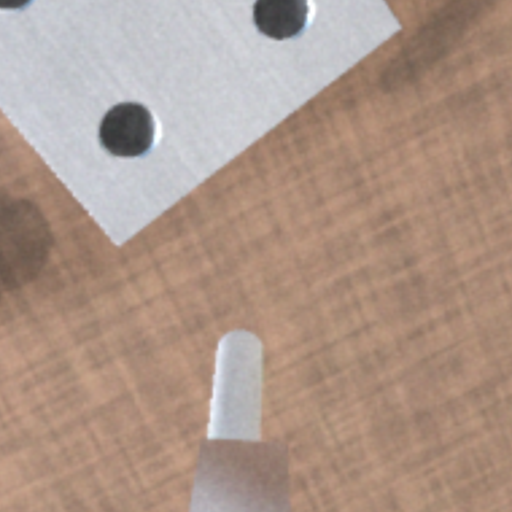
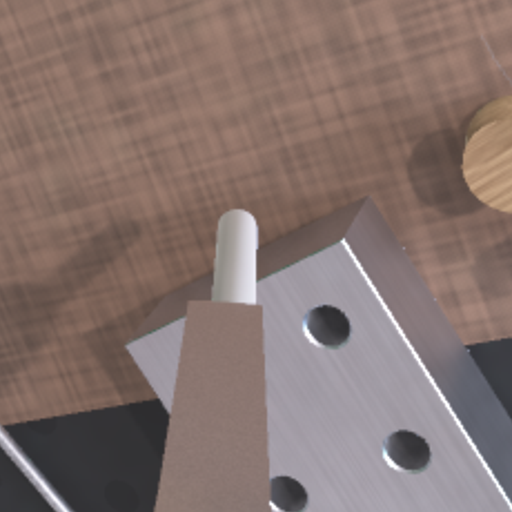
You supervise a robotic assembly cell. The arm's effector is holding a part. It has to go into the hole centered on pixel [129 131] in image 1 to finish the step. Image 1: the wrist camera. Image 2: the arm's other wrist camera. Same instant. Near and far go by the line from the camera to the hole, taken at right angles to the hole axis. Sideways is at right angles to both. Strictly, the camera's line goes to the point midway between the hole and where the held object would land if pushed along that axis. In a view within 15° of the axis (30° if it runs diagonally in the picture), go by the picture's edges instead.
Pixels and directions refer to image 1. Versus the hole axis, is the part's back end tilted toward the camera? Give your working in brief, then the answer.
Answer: Tip at [240, 348]
30 mm back along its center line: [234, 432]
If it were straight, that would be at [292, 435]
The difference has a component of 27.3 px toward the camera
At about 5.26 px/mm, that's 27.3 / 5.26 = 5.2 mm
Its back end leans asin(5.2 / 30) = 10° that way, so its tip points away from the camera
Final answer: Yes
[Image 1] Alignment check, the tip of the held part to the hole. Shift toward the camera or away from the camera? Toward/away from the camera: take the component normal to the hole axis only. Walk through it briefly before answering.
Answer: Image 1: tip at [240, 348], hole at [129, 131]
Image 2: tip at [237, 225], hole at [327, 327]
Let g be the gap along the axis, d the offset away from image 1's camera, and s the offset to the right in image 1
s ≈ -3.2 mm
In image 1 it looks 43.2 mm out along the axis: 0.36 g + 0.93 d + 0.02 s = 43.2
In image 2 it looks -9.4 mm out along the axis: 0.52 g - 0.55 d + 0.65 s = -9.4
Solving: g = 24.9 mm, d = 36.9 mm
Final answer: Toward
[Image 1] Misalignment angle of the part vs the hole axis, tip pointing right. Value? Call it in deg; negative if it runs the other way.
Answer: +14
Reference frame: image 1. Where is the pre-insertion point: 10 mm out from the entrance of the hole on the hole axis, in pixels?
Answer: [140, 149]
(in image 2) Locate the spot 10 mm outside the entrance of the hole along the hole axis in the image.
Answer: [316, 347]
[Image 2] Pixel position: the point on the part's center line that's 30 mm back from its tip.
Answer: [234, 296]
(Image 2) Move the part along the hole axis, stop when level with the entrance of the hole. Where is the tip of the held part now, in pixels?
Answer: [271, 184]
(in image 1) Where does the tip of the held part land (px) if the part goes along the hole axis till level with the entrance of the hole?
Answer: [206, 291]
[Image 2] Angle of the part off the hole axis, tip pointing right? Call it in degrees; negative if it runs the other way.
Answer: -18
